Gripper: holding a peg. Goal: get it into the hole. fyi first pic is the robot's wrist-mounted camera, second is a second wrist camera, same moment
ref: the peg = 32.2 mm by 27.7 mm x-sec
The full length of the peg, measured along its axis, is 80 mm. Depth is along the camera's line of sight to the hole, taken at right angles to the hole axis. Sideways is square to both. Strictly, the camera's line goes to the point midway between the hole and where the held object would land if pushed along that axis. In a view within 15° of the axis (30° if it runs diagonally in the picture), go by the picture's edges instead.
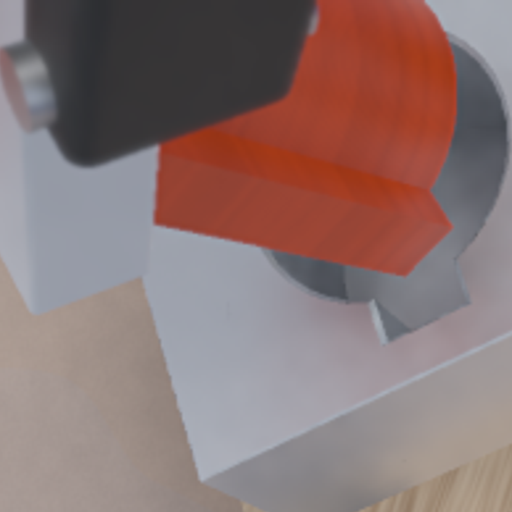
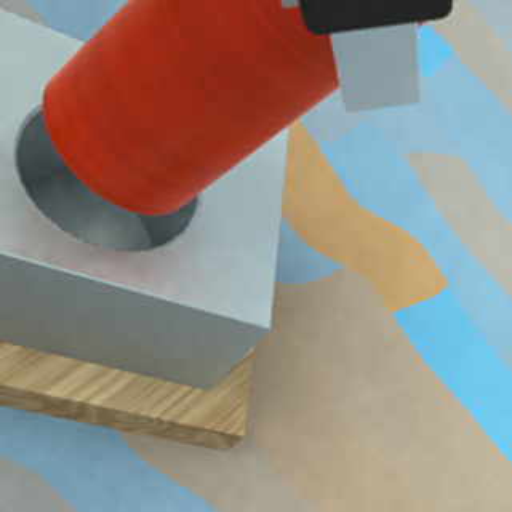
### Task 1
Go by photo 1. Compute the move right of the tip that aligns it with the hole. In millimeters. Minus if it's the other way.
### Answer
-1.1
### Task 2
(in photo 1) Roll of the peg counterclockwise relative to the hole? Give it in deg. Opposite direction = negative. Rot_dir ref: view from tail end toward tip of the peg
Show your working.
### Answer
Across its tip, its midline runs from (263, 212) to (435, 16)
Matched to the hole, that would run from (253, 190) to (447, 40)
So it's rolled about 12° counterclockwise
So: 12
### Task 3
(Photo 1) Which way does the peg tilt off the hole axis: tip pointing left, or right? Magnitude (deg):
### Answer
17° right
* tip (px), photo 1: (345, 118)
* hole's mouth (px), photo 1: (374, 164)
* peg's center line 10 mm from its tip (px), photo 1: (286, 100)
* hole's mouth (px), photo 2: (113, 171)
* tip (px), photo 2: (123, 139)
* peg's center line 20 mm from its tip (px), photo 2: (197, 75)
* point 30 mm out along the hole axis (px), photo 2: (169, 66)
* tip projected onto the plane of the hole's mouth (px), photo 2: (106, 171)
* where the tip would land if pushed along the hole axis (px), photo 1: (381, 156)
